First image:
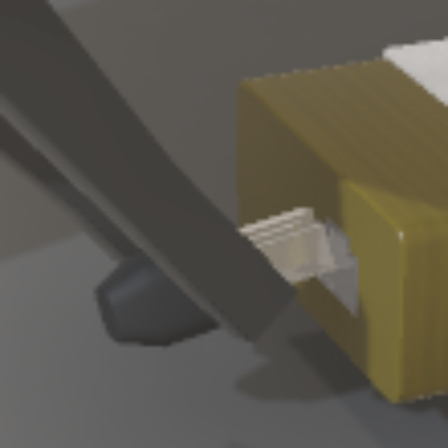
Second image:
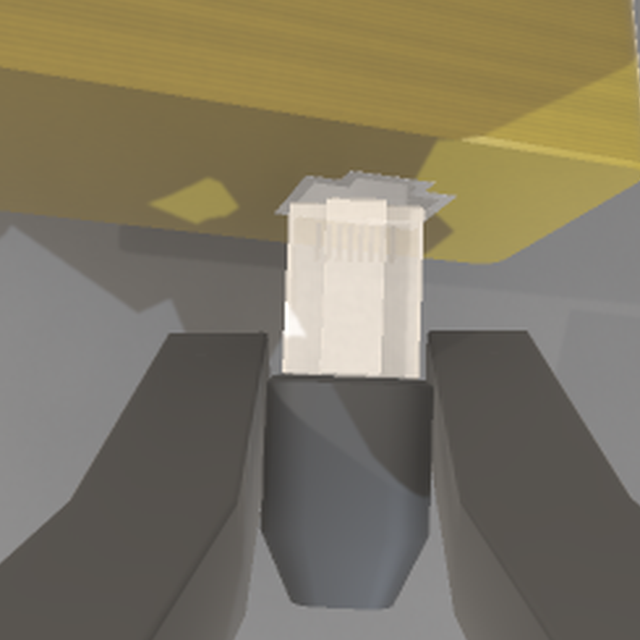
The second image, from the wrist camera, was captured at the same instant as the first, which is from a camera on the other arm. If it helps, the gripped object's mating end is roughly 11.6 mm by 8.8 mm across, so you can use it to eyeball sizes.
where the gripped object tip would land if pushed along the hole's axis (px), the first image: [331, 241]
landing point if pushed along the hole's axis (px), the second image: [356, 187]
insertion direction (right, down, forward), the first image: [0.90, -0.18, 0.40]
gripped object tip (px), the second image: [356, 211]

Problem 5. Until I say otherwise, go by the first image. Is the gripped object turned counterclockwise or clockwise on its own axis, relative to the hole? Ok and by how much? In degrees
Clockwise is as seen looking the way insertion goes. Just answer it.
counterclockwise, 20.7 degrees

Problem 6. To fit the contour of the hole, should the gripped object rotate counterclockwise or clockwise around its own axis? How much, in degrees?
clockwise, 20.7 degrees

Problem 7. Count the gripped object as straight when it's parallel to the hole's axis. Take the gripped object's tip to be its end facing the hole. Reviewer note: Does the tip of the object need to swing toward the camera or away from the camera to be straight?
The tip needs to swing 3.9° away from the camera.

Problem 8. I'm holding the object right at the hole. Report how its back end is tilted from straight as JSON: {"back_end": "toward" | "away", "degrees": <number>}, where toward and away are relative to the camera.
{"back_end": "away", "degrees": 3.9}
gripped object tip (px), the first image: [318, 243]
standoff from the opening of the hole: 2.3 mm
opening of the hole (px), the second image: [363, 204]
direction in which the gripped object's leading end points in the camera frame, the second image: [0.04, -1.00, 0.09]
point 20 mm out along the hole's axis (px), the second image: [366, 415]
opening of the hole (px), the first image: [337, 268]
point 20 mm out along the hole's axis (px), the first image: [213, 292]

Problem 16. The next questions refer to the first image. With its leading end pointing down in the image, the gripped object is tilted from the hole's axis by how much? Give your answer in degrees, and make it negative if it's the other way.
-8.0
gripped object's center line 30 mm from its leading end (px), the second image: [343, 552]
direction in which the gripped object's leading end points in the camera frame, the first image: [0.89, -0.32, 0.32]
